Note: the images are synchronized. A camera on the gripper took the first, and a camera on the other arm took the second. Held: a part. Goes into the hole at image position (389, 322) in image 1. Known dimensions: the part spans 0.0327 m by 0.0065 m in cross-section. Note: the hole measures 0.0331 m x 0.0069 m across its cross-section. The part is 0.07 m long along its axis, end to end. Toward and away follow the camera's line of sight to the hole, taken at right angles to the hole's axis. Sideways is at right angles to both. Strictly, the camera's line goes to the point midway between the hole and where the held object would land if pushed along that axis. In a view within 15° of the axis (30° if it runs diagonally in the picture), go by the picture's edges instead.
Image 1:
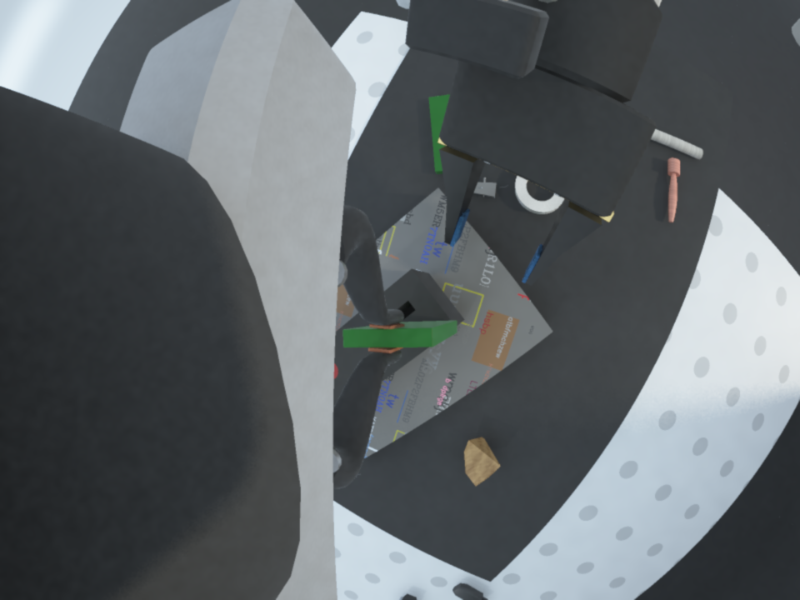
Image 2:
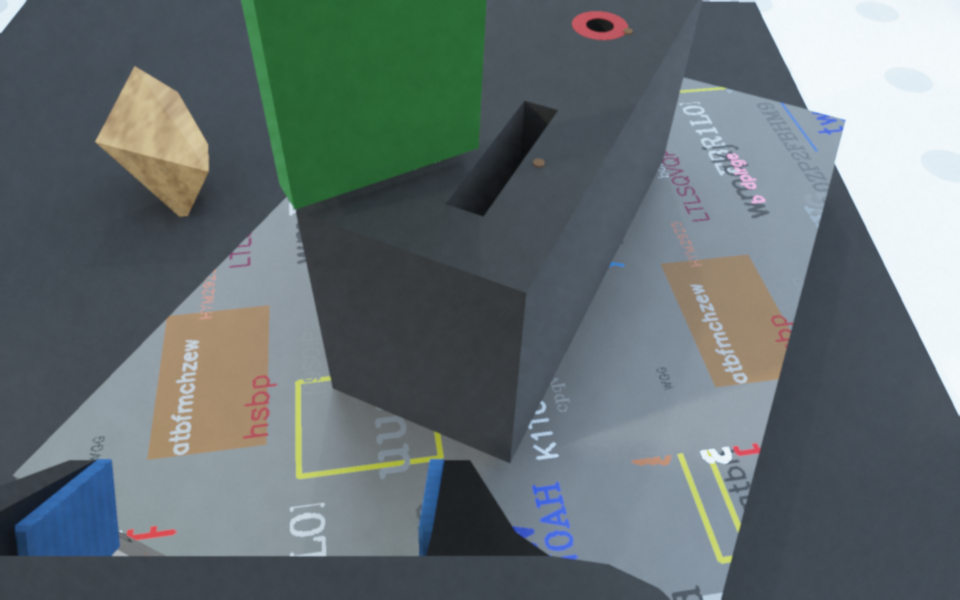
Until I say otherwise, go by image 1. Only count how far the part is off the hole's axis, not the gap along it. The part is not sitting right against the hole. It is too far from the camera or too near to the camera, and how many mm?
Too near to the camera, by 20 mm.

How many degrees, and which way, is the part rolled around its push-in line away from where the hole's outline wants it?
35° clockwise.

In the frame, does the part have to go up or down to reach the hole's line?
It has to go up in the frame.

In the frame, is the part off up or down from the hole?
down

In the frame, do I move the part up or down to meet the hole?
up

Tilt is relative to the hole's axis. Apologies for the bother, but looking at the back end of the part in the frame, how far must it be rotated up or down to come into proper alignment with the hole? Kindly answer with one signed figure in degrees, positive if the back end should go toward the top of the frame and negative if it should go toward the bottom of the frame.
-3°

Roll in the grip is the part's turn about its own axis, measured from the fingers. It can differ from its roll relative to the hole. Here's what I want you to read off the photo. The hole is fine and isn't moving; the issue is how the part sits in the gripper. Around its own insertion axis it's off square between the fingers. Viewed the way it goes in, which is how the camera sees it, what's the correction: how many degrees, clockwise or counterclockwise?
5 degrees clockwise
